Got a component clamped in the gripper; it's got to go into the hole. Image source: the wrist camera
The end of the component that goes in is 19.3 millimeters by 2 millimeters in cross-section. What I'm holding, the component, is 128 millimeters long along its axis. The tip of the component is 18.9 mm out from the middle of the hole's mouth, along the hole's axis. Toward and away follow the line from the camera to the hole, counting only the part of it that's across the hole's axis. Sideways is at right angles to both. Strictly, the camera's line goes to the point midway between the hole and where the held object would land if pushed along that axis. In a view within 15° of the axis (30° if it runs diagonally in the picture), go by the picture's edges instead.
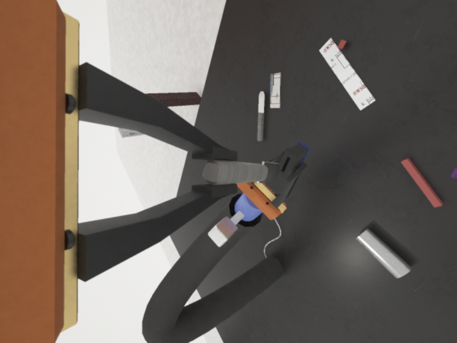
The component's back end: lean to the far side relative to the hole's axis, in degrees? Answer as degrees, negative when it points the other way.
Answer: -23.2
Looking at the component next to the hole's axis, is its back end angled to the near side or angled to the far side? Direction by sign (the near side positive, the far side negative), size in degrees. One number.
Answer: 23.2
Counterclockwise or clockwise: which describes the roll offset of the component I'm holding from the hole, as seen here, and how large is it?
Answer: Counterclockwise, 16.5°.
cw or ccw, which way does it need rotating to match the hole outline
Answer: cw
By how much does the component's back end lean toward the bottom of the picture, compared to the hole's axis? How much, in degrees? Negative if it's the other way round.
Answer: -10.2
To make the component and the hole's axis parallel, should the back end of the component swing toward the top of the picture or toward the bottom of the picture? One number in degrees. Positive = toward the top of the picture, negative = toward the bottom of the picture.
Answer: -10.2
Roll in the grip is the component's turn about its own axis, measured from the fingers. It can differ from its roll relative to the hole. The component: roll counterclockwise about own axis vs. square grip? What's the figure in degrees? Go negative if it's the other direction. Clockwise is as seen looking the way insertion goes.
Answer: -15.7
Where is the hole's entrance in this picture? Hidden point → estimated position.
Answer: [285, 164]
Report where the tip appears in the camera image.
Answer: [278, 172]
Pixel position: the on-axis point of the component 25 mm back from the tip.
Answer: [270, 172]
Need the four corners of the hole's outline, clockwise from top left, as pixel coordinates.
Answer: [287, 156], [290, 158], [283, 172], [280, 171]
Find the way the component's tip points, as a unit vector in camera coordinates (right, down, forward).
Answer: [0.50, 0.00, 0.86]
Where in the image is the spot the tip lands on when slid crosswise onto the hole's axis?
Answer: [277, 170]
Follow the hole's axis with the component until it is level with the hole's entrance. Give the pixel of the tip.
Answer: [286, 166]
